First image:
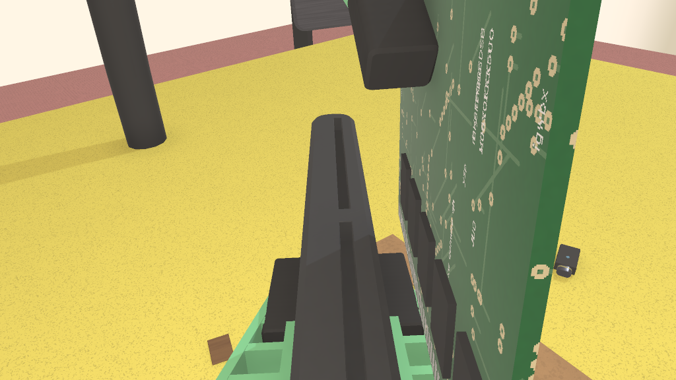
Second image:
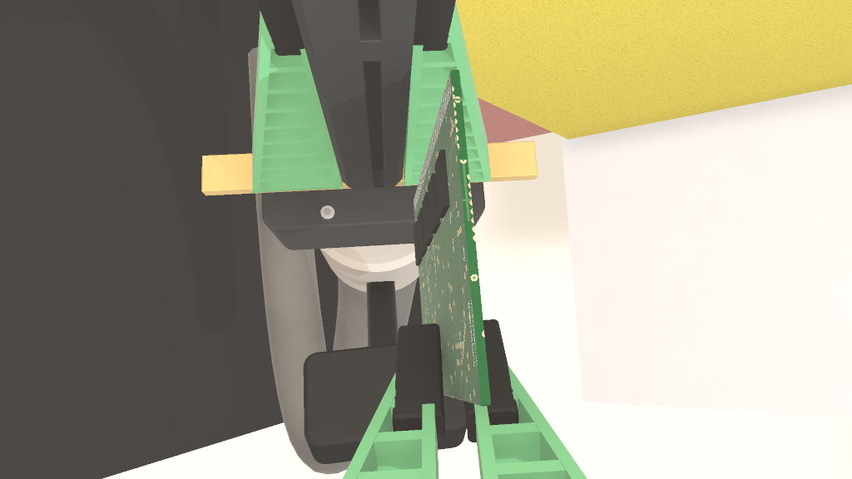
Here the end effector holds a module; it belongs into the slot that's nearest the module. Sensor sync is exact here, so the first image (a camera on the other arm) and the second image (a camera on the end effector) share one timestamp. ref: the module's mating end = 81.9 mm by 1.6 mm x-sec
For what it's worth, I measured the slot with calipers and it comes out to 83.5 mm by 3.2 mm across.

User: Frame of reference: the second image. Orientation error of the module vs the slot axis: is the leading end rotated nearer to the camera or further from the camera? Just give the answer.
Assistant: Further
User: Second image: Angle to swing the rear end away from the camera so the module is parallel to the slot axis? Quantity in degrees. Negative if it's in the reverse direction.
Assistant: 2
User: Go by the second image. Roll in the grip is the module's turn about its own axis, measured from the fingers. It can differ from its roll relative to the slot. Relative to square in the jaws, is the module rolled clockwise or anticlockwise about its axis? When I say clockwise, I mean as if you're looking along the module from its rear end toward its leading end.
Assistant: Clockwise
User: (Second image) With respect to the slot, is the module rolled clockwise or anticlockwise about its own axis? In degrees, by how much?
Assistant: 2° clockwise
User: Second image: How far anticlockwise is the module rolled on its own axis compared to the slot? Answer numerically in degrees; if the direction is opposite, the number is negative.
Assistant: -2
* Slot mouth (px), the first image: [354, 336]
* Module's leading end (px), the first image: [425, 317]
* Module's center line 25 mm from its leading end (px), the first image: [431, 191]
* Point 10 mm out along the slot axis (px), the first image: [352, 292]
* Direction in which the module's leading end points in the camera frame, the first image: [0.04, 0.91, 0.41]
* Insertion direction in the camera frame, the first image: [0.04, 0.90, 0.44]
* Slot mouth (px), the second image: [376, 142]
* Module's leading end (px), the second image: [430, 152]
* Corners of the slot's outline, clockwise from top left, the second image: [363, 63], [381, 62], [384, 187], [374, 187]
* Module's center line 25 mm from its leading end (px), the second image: [438, 252]
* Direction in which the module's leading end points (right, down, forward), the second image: [-0.07, -0.97, 0.21]
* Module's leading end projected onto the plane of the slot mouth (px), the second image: [429, 139]
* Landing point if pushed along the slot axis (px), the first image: [424, 331]
